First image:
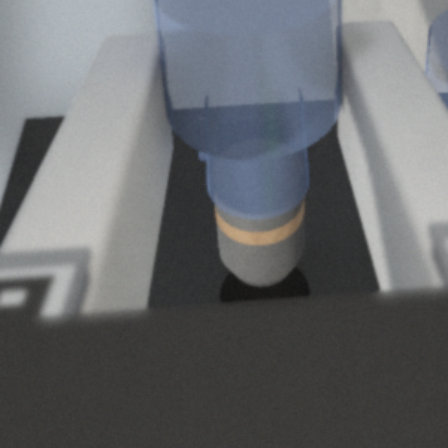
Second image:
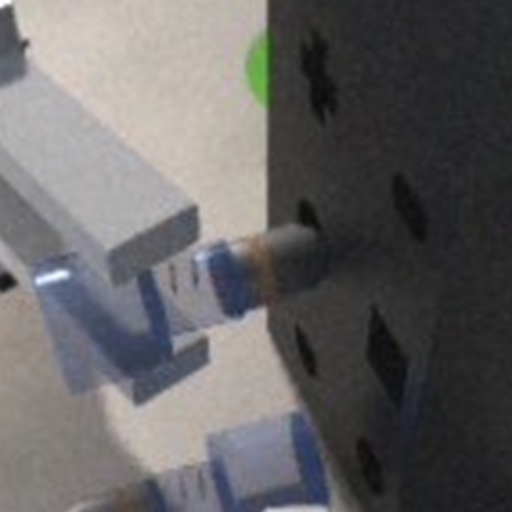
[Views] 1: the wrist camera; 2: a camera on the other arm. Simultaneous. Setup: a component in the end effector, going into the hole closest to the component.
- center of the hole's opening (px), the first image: (264, 293)
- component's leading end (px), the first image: (262, 262)
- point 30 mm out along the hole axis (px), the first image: (258, 179)
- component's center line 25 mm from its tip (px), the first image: (257, 170)
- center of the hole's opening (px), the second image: (311, 234)
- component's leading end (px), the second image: (319, 253)
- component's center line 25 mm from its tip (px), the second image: (219, 282)
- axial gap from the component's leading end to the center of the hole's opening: 0.7 mm
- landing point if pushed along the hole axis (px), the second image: (322, 252)
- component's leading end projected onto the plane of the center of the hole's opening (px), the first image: (262, 265)
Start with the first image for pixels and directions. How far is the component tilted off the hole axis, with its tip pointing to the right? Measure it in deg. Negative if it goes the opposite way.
0
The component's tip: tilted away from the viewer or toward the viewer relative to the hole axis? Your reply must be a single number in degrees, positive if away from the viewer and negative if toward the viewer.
0
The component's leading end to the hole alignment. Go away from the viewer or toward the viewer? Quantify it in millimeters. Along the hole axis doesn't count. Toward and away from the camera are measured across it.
toward, 6.7 mm
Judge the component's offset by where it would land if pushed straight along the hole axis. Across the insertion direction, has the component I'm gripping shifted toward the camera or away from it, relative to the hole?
It has shifted away from the camera.
